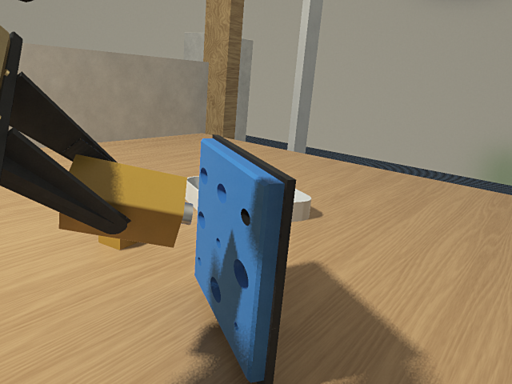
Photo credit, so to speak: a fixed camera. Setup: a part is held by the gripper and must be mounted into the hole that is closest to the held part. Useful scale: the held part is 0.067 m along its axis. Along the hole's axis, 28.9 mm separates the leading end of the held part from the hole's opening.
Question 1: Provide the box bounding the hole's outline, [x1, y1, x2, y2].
[240, 208, 250, 225]

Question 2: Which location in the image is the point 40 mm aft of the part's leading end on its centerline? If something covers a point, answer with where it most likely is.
[119, 200]

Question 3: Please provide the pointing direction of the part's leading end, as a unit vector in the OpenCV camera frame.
[0.95, 0.20, 0.25]

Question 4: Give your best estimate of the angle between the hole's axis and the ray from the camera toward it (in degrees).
70°

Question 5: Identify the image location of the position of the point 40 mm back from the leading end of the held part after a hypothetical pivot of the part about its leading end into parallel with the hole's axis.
[118, 217]

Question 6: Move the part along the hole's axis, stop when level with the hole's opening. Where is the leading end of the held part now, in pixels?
[239, 212]

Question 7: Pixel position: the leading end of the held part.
[191, 214]

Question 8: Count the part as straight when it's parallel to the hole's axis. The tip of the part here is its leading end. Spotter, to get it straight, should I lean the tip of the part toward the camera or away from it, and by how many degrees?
Away from the camera, 6°

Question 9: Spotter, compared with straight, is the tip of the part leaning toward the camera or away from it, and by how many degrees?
Toward the camera, 6°

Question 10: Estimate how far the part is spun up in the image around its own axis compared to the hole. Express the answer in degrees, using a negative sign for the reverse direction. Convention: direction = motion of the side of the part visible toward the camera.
-28

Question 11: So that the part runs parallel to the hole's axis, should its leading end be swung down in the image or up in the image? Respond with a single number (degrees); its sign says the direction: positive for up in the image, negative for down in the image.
13

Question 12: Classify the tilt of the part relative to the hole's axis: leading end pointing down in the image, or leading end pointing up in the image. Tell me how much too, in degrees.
down, 13°

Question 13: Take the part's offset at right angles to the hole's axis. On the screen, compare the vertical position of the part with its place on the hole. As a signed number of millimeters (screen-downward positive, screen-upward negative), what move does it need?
+2.9 mm

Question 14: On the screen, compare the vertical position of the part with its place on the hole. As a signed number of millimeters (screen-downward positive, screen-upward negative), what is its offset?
-2.9 mm

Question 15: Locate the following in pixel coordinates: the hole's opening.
[245, 217]

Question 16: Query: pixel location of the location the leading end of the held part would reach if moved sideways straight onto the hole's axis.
[195, 219]

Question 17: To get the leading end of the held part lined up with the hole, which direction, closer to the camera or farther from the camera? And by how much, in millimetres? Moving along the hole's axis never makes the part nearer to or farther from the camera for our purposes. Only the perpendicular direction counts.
closer, 10.1 mm
